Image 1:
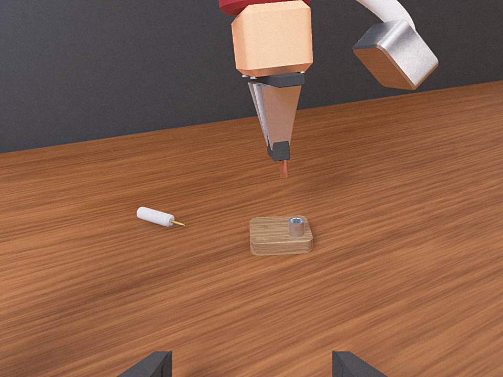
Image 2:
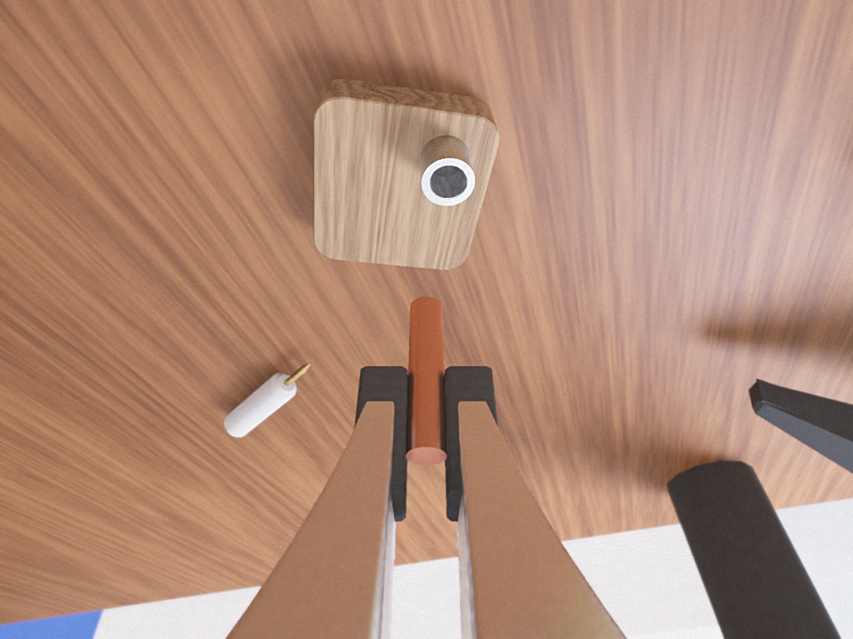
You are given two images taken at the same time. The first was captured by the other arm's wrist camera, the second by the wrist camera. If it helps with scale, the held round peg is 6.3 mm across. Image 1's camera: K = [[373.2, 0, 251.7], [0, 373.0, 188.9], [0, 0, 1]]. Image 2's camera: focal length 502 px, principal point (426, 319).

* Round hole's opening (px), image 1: (296, 220)
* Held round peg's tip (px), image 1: (284, 176)
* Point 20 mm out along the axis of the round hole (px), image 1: (296, 195)
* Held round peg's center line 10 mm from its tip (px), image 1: (283, 163)
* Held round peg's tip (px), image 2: (426, 307)
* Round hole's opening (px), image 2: (448, 182)
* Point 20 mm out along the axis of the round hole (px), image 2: (455, 236)
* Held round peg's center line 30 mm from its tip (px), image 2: (426, 451)
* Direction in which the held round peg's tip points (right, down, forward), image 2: [0.00, -0.76, 0.65]
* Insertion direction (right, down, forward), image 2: [-0.04, -0.72, 0.69]
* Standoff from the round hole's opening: 33 mm
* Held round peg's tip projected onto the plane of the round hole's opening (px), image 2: (420, 208)
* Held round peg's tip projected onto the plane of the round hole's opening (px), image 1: (285, 218)

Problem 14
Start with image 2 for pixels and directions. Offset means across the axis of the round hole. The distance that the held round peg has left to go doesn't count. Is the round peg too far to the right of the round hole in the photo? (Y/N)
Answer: N

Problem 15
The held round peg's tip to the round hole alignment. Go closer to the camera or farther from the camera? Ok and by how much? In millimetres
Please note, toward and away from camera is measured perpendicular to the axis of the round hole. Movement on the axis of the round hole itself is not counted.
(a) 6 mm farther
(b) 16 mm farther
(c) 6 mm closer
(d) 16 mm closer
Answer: c

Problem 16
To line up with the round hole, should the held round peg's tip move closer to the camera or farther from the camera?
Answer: Closer

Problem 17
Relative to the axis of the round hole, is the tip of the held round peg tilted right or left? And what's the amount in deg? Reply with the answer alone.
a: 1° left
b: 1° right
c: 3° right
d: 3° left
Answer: c

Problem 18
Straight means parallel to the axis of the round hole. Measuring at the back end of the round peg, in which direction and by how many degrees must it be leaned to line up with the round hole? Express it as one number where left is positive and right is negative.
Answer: -3°

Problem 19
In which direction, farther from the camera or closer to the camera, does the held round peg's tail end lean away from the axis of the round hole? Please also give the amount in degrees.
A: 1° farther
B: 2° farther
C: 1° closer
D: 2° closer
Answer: B

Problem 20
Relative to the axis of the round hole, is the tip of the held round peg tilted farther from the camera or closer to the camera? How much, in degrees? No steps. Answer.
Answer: Closer, 2°
